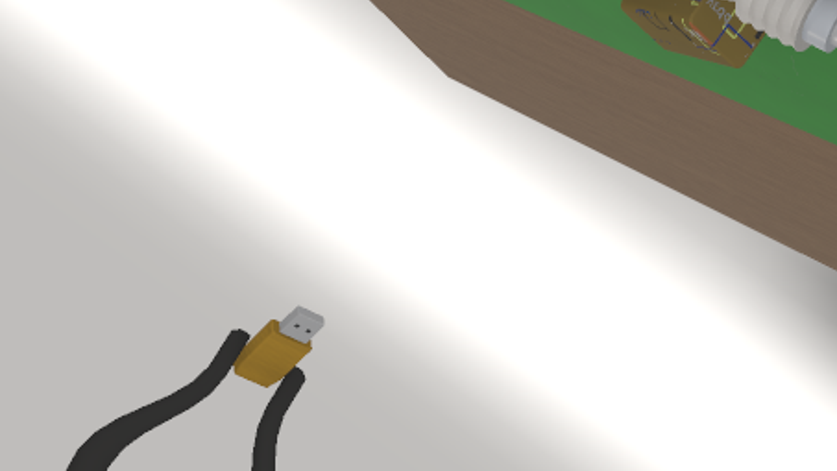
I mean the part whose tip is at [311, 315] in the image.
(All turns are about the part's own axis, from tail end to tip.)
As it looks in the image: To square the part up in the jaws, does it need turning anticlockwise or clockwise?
Clockwise
